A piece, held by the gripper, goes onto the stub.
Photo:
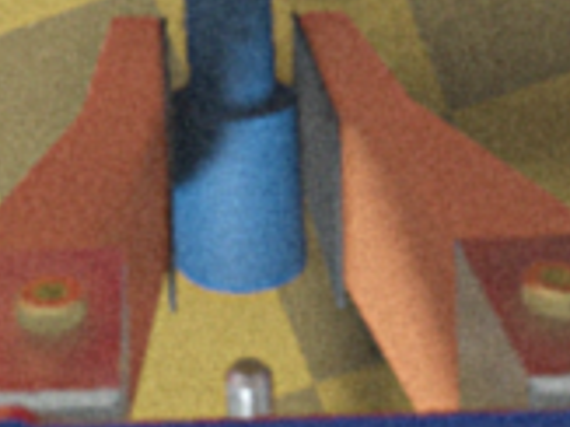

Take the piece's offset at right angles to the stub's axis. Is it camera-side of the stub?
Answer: No.

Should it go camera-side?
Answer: Yes.
